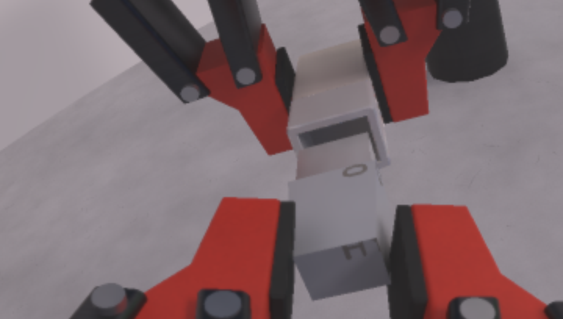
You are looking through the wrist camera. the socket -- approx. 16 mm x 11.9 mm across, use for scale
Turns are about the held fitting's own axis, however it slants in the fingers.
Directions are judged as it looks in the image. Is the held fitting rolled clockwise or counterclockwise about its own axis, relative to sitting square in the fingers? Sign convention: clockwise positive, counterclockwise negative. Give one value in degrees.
-19
